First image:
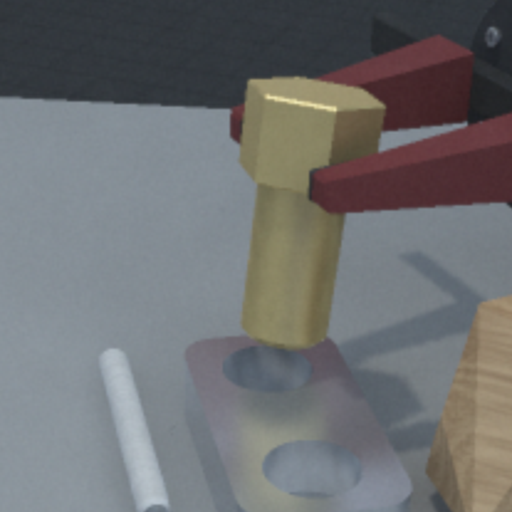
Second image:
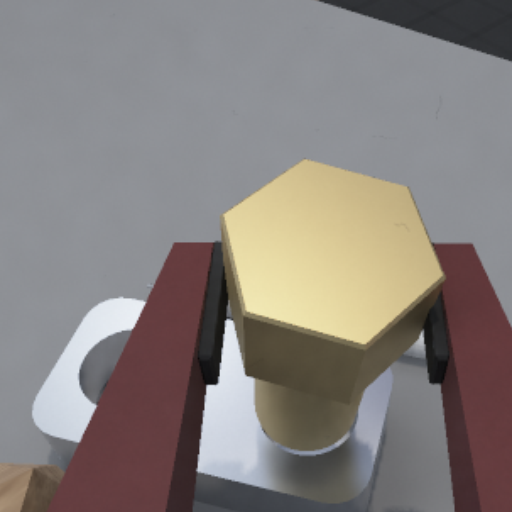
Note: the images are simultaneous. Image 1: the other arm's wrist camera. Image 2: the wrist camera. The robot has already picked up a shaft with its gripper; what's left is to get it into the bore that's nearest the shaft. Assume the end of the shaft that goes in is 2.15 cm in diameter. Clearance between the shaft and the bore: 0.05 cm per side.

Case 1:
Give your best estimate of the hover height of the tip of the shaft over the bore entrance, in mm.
8.5

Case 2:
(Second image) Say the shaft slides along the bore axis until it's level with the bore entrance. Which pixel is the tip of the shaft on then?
[306, 424]

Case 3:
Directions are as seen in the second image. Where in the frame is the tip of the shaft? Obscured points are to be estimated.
[305, 404]

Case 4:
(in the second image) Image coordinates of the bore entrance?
[308, 409]

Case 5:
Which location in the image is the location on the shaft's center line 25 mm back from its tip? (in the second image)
[314, 352]

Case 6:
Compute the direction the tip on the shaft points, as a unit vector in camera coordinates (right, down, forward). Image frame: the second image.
[-0.11, 0.49, 0.86]

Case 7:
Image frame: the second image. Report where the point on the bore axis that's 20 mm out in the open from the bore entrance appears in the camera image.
[306, 359]

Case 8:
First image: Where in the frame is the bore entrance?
[267, 368]

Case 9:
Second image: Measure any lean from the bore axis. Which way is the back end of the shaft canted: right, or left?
It's canted right.

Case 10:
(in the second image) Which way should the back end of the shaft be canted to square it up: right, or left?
It should be canted left.

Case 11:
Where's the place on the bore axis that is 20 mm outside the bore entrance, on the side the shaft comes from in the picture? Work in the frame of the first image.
[270, 296]

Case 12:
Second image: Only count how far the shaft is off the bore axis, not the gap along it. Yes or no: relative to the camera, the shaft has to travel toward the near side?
No

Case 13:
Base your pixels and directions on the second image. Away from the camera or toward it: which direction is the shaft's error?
Toward the camera.

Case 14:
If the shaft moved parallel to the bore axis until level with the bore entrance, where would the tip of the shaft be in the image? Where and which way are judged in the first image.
[281, 365]

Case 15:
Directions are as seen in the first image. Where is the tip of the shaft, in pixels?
[282, 335]

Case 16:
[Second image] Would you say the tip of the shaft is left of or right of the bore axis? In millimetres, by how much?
0.6 mm left

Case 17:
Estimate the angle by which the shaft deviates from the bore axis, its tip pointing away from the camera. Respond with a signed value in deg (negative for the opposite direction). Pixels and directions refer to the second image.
9

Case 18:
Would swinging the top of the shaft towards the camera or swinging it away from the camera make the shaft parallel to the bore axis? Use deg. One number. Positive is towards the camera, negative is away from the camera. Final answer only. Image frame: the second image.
-9

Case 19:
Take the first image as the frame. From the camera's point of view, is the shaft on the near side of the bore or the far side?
The far side.

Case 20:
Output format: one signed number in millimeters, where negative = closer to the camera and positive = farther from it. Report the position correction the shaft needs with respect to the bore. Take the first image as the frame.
-1.5
